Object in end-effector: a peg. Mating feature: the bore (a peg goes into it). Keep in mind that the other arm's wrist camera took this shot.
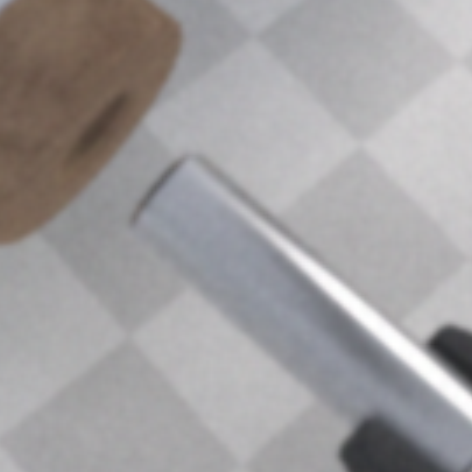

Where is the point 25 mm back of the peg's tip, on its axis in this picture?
(242, 260)
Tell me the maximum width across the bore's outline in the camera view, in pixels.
108
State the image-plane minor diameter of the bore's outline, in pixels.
23
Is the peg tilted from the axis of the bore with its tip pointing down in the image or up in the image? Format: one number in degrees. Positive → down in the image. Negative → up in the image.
0
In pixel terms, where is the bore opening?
(97, 136)
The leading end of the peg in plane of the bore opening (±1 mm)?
no
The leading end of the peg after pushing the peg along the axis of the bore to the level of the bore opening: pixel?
(98, 136)
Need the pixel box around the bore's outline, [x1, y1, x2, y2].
[61, 94, 133, 178]
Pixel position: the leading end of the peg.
(160, 189)
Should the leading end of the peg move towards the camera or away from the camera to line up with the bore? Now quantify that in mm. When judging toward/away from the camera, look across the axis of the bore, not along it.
Hard to tell from this view: probably between 5.0 mm towards and 11.0 mm away. I'd look again from closer, or from another side.
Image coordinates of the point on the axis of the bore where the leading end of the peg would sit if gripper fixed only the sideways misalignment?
(159, 189)
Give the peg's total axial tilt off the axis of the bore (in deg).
0
